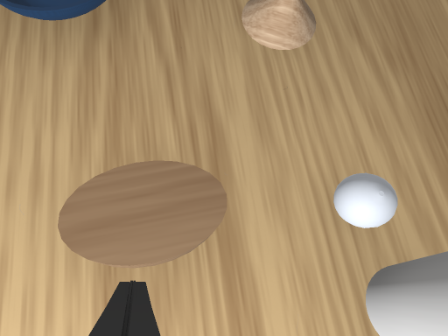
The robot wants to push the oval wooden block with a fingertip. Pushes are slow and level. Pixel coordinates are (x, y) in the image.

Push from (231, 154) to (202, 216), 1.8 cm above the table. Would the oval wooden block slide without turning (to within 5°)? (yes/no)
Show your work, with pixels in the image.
In the image, it goes mostly down.
The center of mass is at (144, 215).
The push's line passes right of the center of mass.
Pushing down, right of the center of mass, turns it clockwise.
Answer: no
